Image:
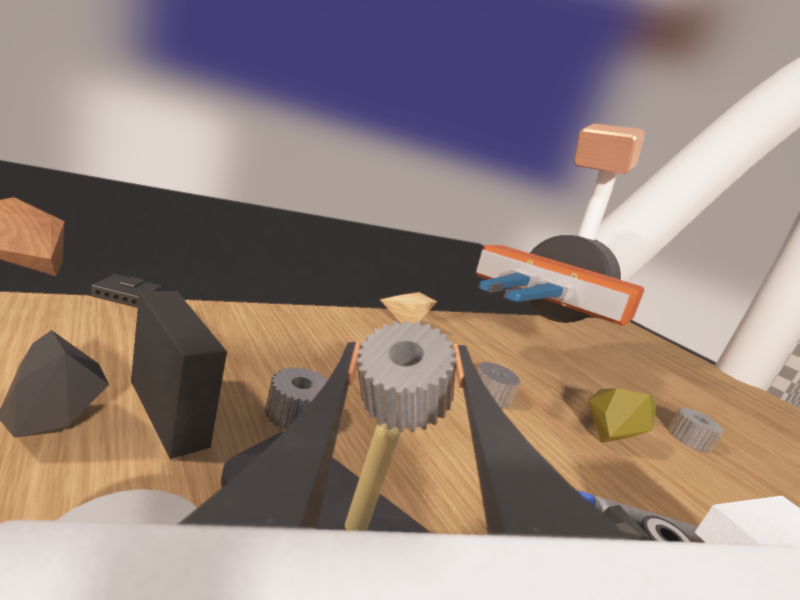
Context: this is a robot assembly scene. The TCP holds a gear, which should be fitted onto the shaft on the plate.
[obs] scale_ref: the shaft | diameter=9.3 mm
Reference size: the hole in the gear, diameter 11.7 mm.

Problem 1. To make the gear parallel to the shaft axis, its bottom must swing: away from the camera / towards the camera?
towards
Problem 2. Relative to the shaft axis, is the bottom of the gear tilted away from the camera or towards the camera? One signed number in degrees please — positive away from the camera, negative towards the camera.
22
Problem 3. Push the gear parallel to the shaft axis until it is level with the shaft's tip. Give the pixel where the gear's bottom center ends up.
[395, 427]
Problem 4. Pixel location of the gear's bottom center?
[407, 393]
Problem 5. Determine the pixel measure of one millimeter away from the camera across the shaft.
1.6
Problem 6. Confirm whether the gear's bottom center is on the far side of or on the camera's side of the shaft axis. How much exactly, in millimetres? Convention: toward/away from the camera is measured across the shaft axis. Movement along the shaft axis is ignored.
0.6 mm to the camera's side
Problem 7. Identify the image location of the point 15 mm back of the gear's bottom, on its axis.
[406, 363]
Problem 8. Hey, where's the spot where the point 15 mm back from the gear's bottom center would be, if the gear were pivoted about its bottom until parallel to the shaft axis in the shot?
[419, 356]
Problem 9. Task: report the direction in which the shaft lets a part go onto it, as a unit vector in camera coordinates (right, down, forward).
[-0.28, 0.91, 0.32]
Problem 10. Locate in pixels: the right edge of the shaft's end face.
[401, 428]
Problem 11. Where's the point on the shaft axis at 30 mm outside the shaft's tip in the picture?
[413, 354]
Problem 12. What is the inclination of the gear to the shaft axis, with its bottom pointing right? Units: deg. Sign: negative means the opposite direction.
13
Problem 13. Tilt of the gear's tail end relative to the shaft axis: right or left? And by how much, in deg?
13° left
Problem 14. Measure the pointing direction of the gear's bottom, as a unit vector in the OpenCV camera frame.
[0.03, 0.79, 0.62]
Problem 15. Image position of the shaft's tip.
[390, 424]
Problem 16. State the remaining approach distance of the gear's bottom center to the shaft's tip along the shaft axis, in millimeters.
15.1 mm
